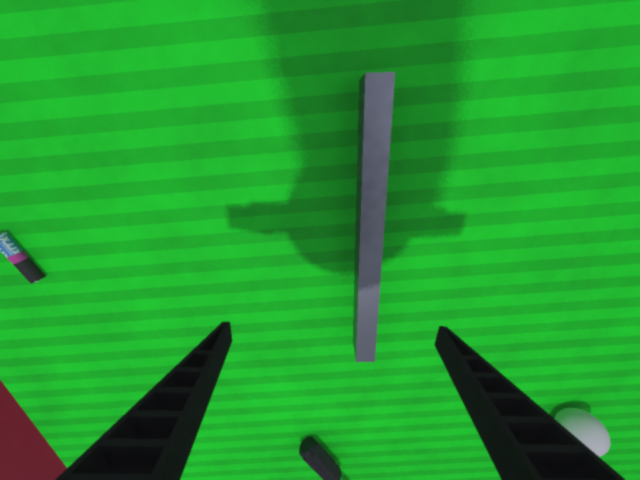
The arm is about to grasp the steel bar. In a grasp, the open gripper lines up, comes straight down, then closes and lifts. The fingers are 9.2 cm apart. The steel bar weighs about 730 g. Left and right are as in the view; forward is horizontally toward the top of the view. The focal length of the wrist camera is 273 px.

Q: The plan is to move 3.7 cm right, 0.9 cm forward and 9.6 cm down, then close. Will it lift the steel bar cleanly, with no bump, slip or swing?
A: Yes

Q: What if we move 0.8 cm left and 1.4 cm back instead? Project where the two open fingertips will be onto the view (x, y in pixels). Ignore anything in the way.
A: (219, 355) and (415, 359)

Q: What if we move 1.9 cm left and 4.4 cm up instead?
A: (124, 434) and (432, 439)

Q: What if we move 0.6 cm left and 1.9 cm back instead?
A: (222, 362) and (416, 366)
